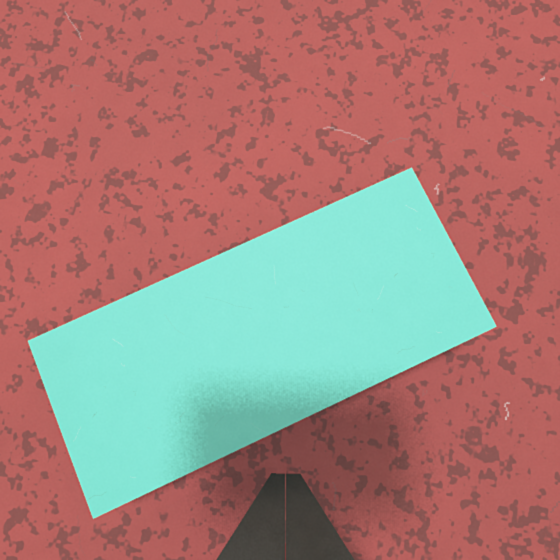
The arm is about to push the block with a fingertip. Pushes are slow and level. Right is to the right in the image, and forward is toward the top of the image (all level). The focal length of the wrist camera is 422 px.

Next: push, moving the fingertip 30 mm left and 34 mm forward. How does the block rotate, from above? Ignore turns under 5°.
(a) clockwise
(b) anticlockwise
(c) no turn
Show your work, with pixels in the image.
The push goes from (285, 483) to (187, 363).
In the image, it goes mostly up.
The center of mass is at (263, 334).
The push's line passes left of the center of mass.
Pushing up, left of the center of mass, turns it clockwise.
Answer: a
